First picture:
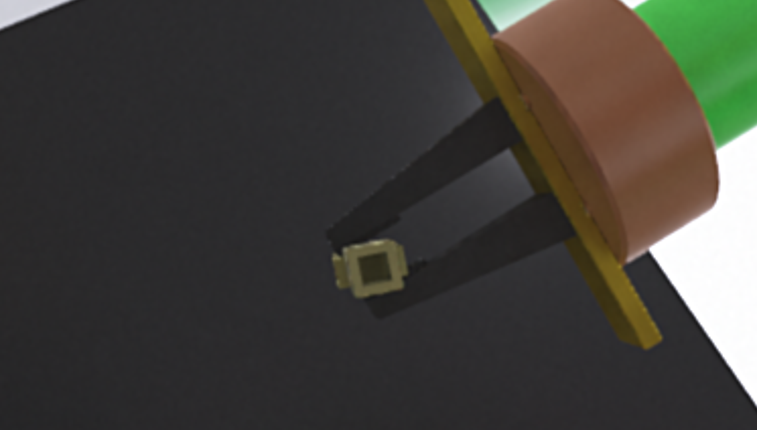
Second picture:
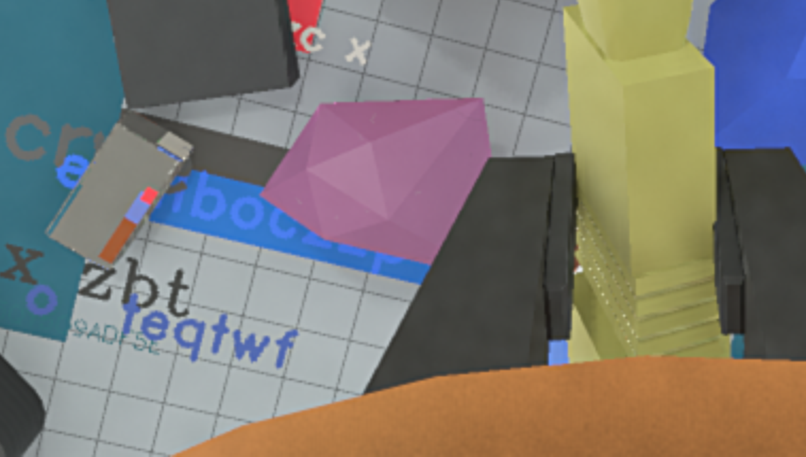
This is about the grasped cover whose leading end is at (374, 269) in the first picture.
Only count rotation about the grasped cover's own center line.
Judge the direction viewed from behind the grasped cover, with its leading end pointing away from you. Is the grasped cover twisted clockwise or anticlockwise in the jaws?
Anticlockwise
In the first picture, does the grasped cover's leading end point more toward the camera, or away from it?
Toward
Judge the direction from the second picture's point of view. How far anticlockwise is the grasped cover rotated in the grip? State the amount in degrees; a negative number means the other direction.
19
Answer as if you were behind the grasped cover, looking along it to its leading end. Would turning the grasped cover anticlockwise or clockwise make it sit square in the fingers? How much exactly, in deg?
Clockwise, 19°
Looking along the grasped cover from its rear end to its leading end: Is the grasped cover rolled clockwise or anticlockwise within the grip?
Anticlockwise
